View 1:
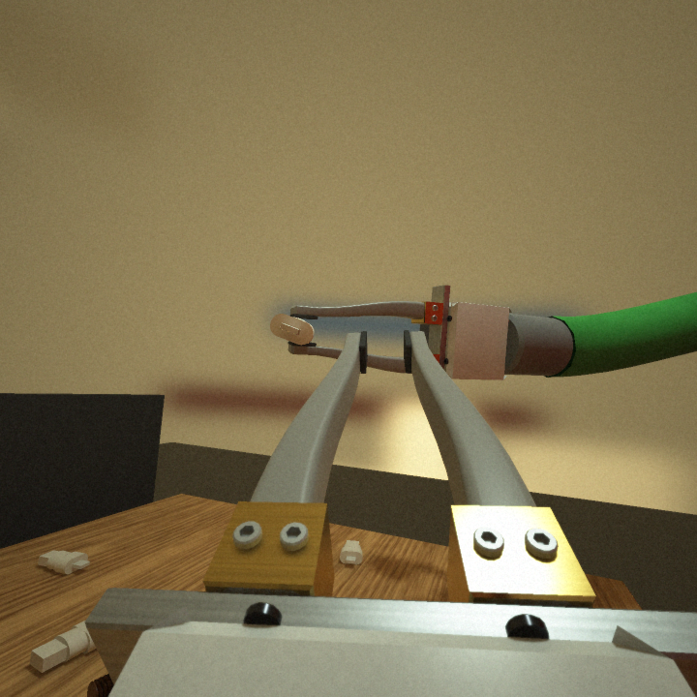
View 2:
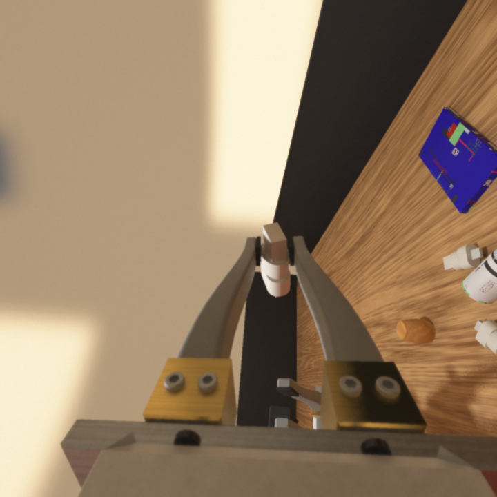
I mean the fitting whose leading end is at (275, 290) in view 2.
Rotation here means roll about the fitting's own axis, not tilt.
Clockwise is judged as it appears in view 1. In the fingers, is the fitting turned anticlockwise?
No
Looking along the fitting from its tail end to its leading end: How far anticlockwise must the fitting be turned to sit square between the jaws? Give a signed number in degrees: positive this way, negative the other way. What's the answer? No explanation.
-17
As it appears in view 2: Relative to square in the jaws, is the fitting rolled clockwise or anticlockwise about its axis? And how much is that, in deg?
17 degrees anticlockwise
